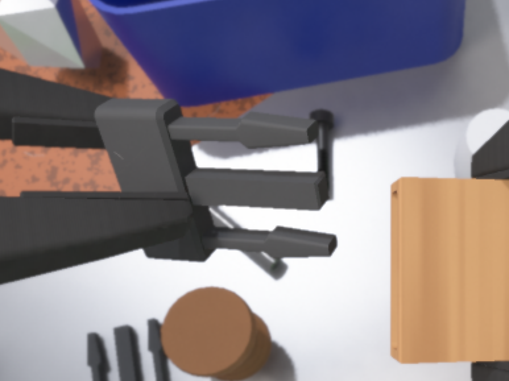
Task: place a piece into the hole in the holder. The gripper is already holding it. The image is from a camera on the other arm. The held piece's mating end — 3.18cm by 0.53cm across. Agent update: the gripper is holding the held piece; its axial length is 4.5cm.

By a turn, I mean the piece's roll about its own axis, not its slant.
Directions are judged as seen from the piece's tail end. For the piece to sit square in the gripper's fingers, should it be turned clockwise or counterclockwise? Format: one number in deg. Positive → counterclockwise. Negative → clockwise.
-30
